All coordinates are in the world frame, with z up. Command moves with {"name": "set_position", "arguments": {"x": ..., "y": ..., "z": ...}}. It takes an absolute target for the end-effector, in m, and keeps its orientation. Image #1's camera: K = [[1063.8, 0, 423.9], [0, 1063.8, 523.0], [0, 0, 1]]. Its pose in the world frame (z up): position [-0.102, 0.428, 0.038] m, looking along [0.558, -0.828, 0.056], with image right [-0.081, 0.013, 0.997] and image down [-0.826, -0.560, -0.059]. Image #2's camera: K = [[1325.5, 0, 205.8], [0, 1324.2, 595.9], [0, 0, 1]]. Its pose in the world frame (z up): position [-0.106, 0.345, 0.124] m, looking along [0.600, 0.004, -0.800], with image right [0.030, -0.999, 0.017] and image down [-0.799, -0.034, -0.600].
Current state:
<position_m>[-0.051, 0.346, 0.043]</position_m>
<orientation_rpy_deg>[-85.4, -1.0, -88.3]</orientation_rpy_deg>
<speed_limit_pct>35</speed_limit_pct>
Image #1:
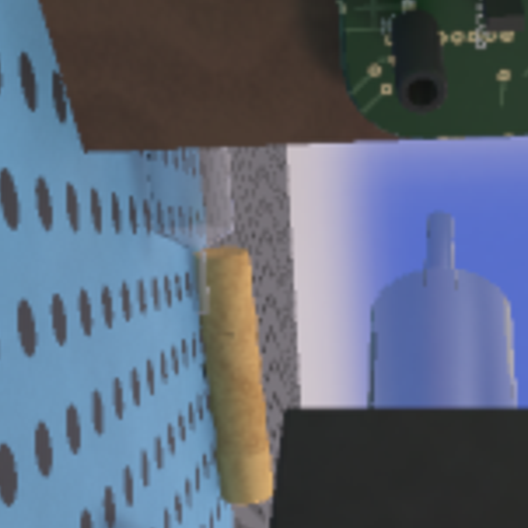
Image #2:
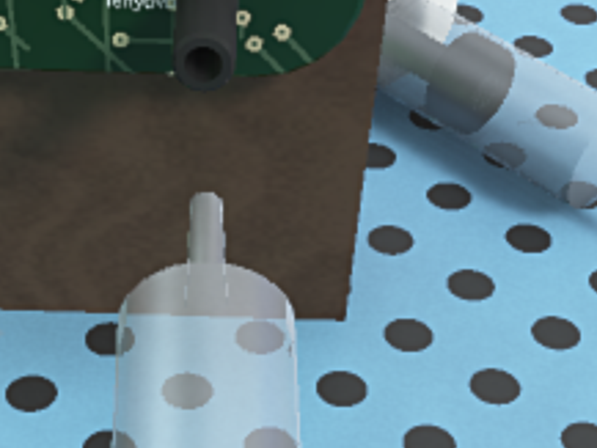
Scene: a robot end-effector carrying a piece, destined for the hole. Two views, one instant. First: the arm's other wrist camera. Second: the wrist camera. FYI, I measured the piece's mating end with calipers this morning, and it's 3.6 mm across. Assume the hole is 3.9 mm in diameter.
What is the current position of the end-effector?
[-0.051, 0.346, 0.043]
